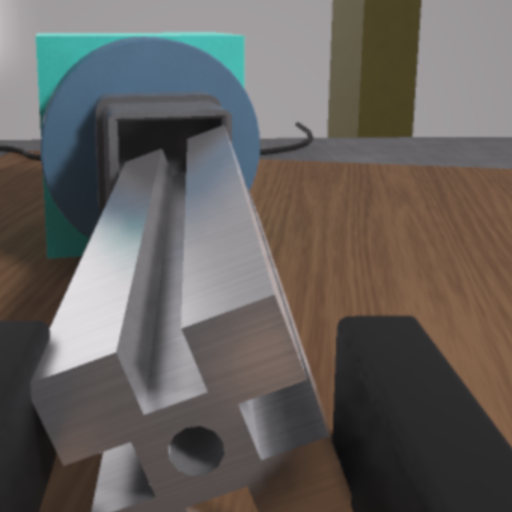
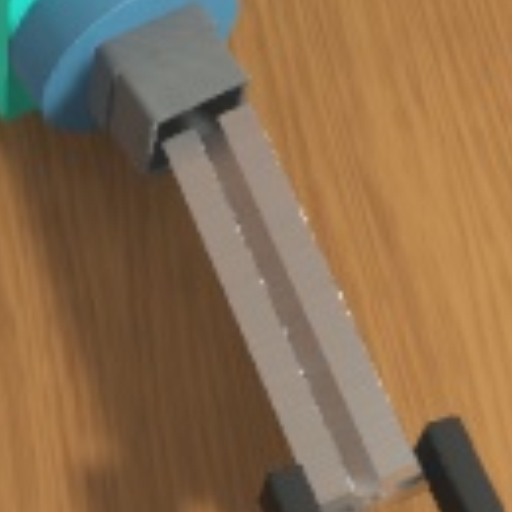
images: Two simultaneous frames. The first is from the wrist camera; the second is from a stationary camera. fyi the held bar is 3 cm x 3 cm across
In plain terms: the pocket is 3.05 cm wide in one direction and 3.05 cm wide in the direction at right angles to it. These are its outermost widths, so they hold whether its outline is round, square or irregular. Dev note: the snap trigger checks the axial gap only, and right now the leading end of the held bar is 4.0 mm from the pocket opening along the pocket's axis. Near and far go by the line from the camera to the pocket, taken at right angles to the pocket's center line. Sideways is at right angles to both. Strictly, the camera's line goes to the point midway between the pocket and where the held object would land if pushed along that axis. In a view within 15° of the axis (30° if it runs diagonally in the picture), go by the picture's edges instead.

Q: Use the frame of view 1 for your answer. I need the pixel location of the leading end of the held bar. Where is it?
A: (193, 191)

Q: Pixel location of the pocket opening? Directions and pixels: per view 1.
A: (171, 172)

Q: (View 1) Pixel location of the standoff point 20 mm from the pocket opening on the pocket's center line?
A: (184, 188)

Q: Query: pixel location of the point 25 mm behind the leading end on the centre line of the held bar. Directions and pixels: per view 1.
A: (193, 216)

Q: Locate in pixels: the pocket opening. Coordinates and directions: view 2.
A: (196, 130)

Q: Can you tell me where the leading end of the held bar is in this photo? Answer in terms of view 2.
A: (216, 141)

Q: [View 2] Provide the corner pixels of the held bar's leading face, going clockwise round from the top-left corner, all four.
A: (161, 142), (250, 101), (269, 140), (184, 179)

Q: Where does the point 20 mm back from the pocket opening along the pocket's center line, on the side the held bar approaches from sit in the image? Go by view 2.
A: (231, 179)

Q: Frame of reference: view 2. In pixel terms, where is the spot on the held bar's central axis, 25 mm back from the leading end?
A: (246, 208)

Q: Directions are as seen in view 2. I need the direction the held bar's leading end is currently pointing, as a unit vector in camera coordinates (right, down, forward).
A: [-0.31, -0.75, 0.58]

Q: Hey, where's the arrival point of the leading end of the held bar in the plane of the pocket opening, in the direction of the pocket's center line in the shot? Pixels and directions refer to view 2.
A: (209, 132)

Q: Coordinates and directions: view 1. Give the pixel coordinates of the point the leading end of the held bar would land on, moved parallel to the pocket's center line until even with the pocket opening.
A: (190, 188)

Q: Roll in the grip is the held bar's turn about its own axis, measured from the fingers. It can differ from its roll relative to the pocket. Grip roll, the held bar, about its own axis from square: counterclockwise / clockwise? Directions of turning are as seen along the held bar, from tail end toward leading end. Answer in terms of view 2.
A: counterclockwise

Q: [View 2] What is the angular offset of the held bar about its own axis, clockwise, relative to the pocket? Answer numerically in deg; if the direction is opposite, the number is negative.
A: -20.7

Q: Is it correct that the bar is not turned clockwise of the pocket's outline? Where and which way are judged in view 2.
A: Yes

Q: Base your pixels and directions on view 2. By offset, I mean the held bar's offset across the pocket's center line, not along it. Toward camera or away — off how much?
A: 6.9 mm away from the camera.

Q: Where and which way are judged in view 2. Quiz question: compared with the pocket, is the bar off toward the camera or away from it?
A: Away from it

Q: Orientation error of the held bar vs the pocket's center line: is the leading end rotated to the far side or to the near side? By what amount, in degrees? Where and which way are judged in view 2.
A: 4.6 degrees to the far side

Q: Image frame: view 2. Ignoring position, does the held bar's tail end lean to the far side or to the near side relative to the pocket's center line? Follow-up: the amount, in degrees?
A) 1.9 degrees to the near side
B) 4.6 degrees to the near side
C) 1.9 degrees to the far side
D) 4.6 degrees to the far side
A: B

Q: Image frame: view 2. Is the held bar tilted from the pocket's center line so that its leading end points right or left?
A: right

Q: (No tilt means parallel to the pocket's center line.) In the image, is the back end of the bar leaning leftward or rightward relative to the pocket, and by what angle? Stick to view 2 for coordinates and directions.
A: Leftward, 10.5°

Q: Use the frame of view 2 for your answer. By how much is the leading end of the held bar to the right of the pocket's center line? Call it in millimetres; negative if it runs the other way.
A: 3.1
